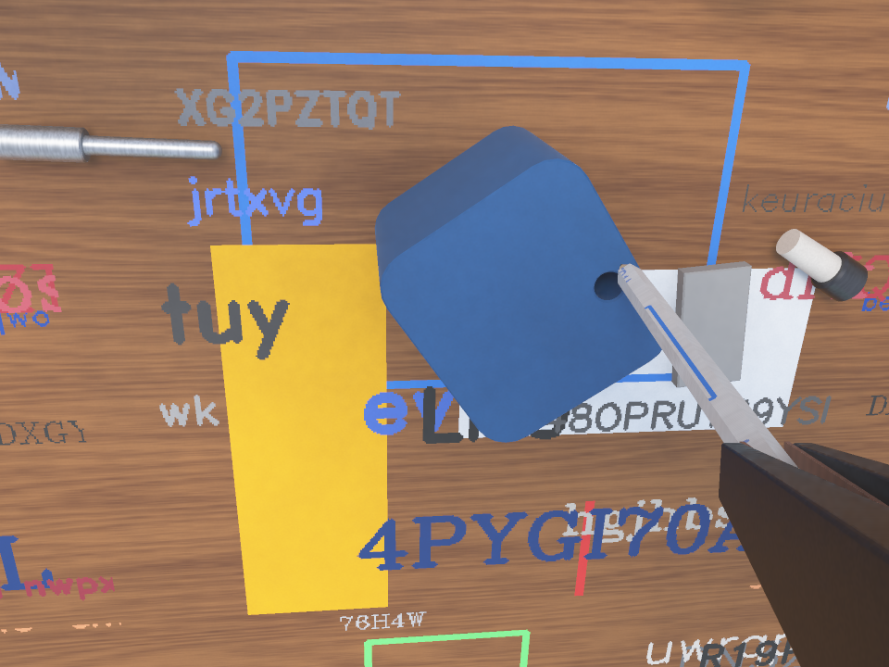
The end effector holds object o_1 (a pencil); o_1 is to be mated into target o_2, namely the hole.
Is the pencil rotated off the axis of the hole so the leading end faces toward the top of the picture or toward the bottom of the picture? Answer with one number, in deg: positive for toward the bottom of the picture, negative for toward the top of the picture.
1

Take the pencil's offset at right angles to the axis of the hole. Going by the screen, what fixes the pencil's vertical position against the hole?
Bring it lower

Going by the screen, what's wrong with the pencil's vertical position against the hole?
It's high

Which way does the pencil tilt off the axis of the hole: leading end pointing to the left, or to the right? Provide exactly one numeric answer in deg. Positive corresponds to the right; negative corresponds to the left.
6

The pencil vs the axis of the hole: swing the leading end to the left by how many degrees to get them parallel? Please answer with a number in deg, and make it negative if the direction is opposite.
6

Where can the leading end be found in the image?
(621, 265)

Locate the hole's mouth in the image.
(609, 286)

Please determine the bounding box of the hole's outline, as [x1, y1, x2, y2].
[594, 272, 624, 300]

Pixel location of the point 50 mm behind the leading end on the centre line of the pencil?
(670, 332)

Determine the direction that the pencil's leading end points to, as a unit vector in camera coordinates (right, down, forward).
[0.00, -0.39, 0.92]

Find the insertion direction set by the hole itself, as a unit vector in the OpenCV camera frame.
[-0.10, -0.40, 0.91]

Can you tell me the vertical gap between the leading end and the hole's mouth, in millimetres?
2.2 mm

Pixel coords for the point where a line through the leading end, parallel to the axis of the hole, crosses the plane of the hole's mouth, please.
(619, 262)
